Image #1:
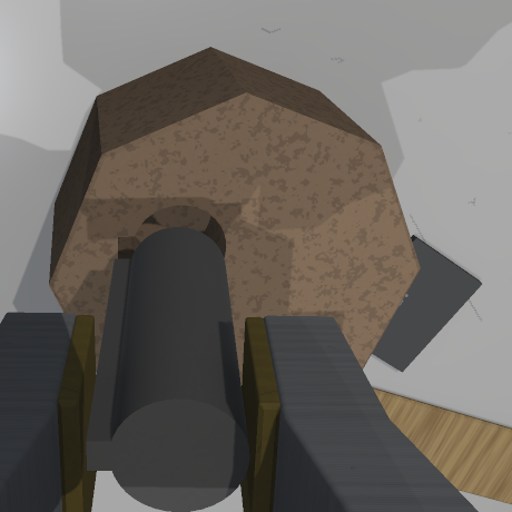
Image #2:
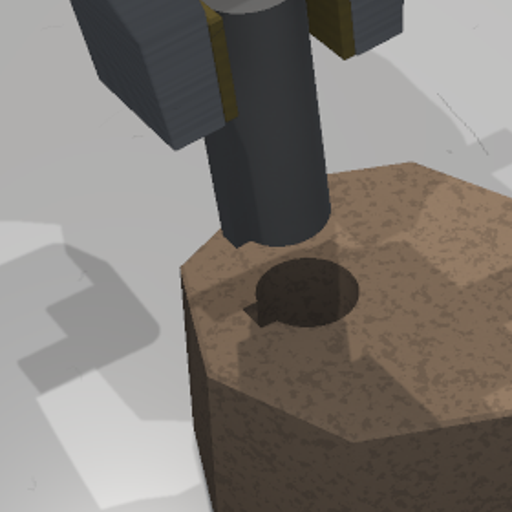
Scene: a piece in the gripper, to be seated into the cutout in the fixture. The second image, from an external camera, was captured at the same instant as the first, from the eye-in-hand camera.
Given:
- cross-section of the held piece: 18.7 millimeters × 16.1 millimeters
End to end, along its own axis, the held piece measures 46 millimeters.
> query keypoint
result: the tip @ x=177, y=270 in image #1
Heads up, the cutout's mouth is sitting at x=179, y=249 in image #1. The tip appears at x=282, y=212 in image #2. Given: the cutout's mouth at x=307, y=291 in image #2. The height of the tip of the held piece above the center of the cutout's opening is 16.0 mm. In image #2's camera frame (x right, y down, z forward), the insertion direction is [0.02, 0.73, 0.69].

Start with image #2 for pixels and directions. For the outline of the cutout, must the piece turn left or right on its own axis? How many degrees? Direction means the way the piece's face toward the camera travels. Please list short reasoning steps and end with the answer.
Across its tip, its midline runs from x=236, y=238 to x=328, y=187
Matched to the cutout, that would run from x=236, y=238 to x=328, y=187
So it's rolled about 0°
So: 0°

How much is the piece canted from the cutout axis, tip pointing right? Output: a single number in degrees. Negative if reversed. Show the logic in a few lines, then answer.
Tip at x=282, y=212
30 mm back along its center line: x=260, y=69
If it were straight, that would be at x=278, y=60
The difference has a component of 17.9 px left
At about 6.53 px/mm, that's 17.9 / 6.53 = 2.7 mm
Its back end leans asin(2.7 / 30) = 5° that way, so its tip points right
So: 5

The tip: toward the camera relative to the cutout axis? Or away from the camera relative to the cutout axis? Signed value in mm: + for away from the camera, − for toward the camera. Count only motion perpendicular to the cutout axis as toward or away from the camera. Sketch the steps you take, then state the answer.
Image #2: tip at x=282, y=212, cutout at x=307, y=291
Image #1: tip at x=177, y=270, cutout at x=179, y=249
Let g be the gap along the axis, d the offset away from image #2's camera, and s the offset to the right in image #2
s ≈ -3.9 mm
In image #2 it looks 13.2 mm out along the axis: 0.75 g + 0.67 d + 0.01 s = 13.2
In image #1 it looks 3.4 mm out along the axis: 0.45 g - 0.6 d + 0.67 s = 3.4
Solving: g = 15.9 mm, d = 1.9 mm
So: 1.9

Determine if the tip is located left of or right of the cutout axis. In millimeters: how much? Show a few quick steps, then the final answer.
Tip at x=282, y=212, cutout at x=307, y=291
Gap along the axis ≈ 16.0 mm
Pushed straight in, it lands at x=284, y=284
Its miss has a component of 22.6 px left
Scale that way ≈ 5.8 px/mm
Offset = 22.6 / 5.8 = 3.9 mm
So: left, 3.9 mm

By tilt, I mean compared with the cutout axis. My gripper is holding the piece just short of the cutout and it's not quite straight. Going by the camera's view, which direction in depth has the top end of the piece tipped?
Toward the camera

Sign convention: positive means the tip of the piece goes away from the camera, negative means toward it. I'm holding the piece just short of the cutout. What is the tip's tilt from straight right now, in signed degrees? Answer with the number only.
4
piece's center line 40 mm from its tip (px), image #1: x=179, y=422
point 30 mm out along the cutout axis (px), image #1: x=202, y=333
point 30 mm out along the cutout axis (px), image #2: x=305, y=151
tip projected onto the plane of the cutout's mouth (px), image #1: x=167, y=231

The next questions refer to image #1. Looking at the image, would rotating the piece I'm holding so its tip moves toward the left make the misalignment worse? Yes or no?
No

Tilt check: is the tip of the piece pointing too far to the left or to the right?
right
